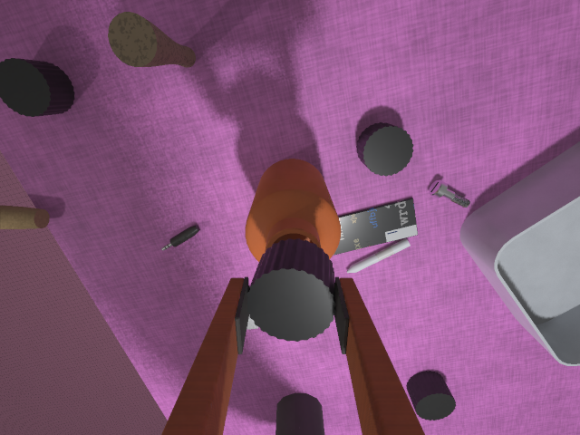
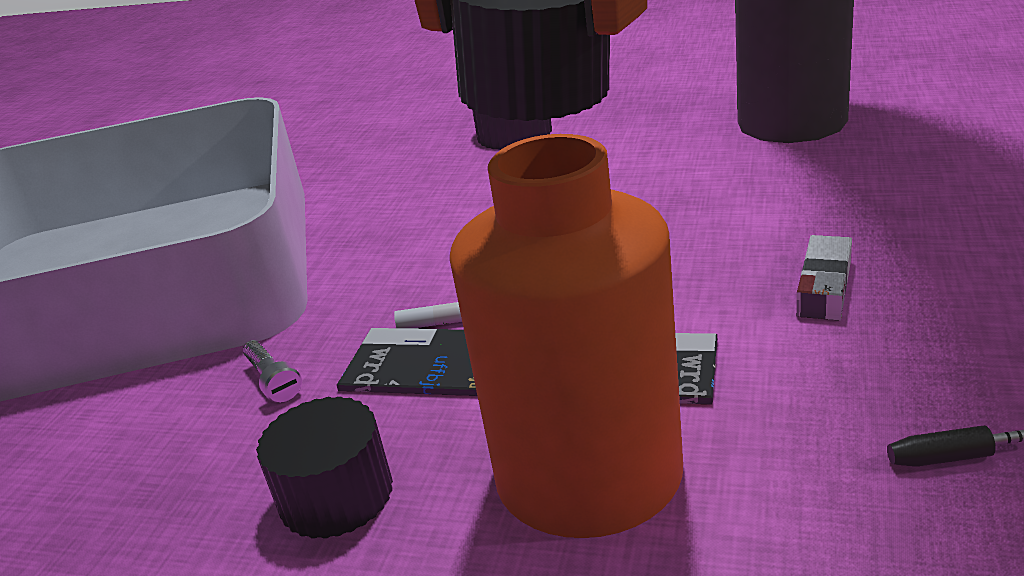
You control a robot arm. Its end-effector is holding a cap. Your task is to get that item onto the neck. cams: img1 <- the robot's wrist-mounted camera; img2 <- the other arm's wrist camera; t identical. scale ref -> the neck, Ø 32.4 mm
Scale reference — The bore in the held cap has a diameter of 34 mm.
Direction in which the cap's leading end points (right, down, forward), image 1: [0.11, -0.39, 0.91]

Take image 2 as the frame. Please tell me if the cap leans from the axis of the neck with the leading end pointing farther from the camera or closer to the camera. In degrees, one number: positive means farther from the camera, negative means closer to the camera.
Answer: 3
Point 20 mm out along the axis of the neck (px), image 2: x=537, y=86
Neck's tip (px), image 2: x=546, y=157
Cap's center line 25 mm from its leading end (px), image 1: x=290, y=304

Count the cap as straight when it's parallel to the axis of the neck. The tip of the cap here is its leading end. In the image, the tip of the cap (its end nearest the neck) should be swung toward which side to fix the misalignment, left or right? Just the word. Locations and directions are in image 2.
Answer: right

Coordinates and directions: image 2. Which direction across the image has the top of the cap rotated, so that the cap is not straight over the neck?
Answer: Right
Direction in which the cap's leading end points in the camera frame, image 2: [0.05, 0.82, 0.57]
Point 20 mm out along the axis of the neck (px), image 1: x=293, y=273
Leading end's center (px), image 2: x=533, y=89
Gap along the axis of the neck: 19.2 mm
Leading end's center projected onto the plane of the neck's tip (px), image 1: x=295, y=253
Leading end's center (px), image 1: x=295, y=272

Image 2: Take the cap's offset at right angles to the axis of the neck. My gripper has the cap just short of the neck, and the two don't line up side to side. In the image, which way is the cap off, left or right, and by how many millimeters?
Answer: Left, 1.0 mm

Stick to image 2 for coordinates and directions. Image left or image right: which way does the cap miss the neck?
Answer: Image left
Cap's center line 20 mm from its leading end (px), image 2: x=530, y=12
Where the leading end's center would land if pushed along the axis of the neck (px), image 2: x=542, y=157
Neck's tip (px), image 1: x=293, y=254

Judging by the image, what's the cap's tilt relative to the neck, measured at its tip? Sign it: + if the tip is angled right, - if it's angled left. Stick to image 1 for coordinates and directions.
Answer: 6°

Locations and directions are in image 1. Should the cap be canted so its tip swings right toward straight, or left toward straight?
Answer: Left
